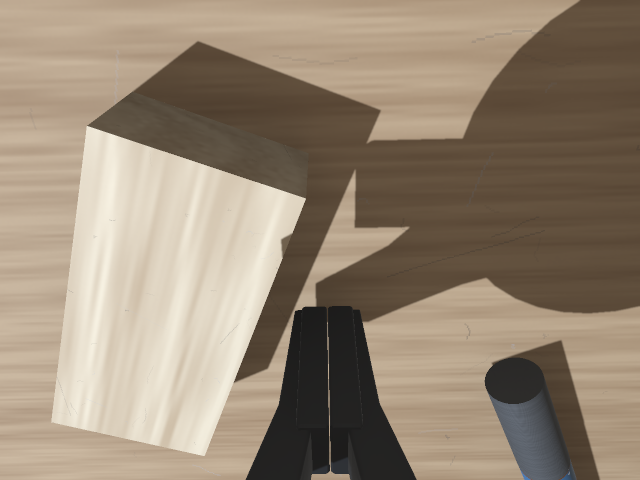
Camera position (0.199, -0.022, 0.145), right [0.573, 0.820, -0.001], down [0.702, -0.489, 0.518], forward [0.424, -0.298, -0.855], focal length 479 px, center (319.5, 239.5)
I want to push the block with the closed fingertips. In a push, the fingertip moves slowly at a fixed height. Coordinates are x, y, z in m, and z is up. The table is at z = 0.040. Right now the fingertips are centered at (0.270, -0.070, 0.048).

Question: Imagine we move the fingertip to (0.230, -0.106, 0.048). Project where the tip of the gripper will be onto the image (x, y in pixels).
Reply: (117, 290)

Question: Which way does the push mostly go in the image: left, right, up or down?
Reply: left

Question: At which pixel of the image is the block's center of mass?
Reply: (172, 295)

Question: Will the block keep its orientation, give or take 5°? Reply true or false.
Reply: false
